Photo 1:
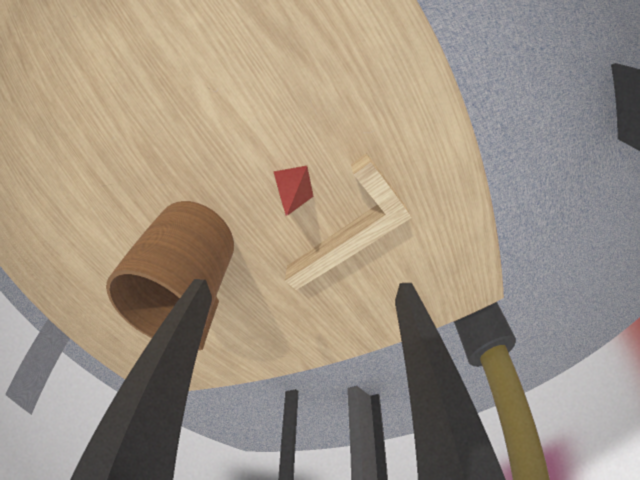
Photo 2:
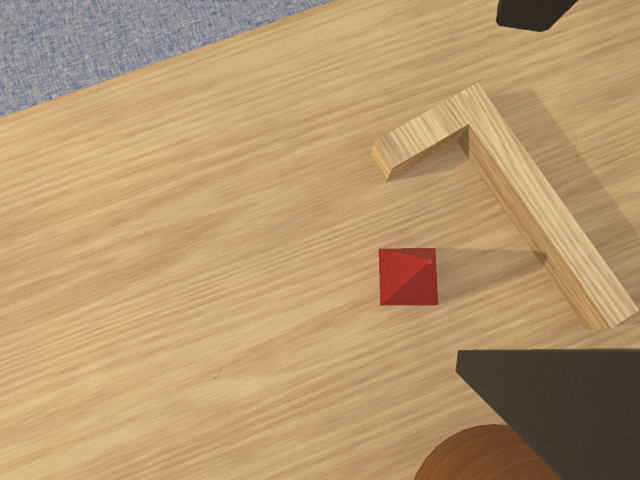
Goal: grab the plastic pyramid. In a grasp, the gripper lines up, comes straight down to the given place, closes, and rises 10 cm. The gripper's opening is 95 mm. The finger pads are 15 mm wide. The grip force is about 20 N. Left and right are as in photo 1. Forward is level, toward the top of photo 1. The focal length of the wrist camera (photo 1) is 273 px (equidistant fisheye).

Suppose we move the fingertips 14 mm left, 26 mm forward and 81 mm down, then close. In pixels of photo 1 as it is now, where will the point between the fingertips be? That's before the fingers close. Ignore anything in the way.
[286, 176]

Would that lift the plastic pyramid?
No.

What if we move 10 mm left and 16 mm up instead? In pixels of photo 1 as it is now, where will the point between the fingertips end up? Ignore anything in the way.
[276, 317]

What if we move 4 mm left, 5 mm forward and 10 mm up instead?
[289, 298]
